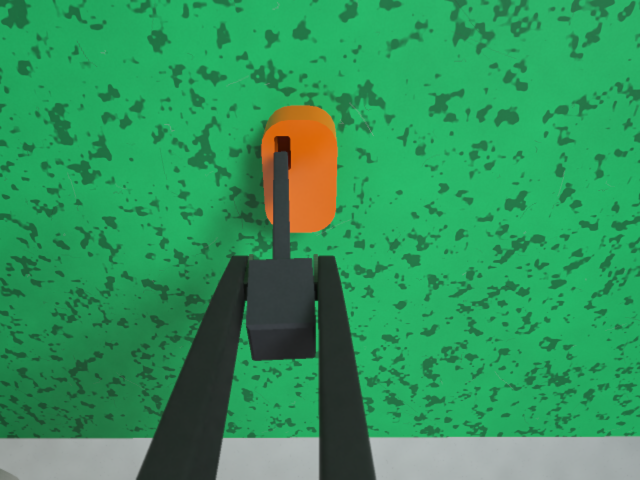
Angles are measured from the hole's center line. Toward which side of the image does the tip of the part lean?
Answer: Left
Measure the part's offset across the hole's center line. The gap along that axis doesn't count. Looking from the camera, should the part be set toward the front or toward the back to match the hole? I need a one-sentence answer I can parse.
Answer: It should be set toward the front.
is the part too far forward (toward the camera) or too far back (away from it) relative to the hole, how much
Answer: too far back, 3.8 mm
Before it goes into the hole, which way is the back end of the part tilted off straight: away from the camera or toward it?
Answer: The back end is tilted 15° away from the camera.
